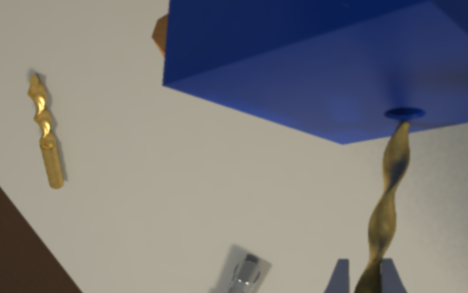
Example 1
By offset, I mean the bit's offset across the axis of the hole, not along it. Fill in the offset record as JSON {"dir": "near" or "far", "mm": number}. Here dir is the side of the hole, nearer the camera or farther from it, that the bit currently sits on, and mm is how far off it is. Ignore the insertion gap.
{"dir": "far", "mm": 7.1}
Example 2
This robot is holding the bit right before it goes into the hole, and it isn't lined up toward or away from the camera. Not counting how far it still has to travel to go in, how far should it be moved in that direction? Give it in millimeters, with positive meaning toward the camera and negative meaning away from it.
+7.1 mm
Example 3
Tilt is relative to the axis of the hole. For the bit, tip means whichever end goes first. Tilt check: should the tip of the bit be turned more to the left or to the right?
left
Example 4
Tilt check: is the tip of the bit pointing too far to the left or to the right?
right
